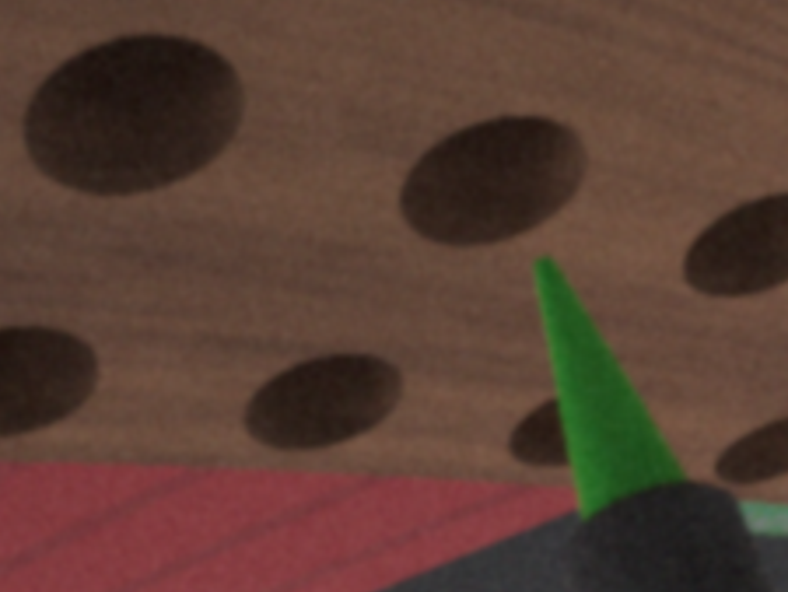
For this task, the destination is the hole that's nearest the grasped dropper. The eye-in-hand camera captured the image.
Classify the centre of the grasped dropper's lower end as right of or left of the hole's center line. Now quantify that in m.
Right, 0.001 m
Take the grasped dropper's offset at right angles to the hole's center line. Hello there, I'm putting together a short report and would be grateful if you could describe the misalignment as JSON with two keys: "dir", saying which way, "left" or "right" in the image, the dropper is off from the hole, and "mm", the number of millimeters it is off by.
{"dir": "right", "mm": 1}
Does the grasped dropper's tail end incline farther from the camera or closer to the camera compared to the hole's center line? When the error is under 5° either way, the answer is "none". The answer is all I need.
none
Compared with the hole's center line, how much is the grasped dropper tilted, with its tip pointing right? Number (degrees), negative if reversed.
0
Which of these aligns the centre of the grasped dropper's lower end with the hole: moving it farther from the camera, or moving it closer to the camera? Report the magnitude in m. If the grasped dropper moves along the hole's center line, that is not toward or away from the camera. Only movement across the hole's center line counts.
Closer, 0.003 m
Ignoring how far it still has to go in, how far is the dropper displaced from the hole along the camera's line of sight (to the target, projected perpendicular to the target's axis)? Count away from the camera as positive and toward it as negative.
+3 mm
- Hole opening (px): (494, 183)
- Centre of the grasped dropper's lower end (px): (543, 263)
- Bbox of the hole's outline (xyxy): [399, 115, 587, 246]
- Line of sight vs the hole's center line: 51°
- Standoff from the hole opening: 0.007 m
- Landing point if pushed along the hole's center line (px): (518, 199)
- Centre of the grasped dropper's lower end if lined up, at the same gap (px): (519, 248)
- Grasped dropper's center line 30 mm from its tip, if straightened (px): (660, 567)
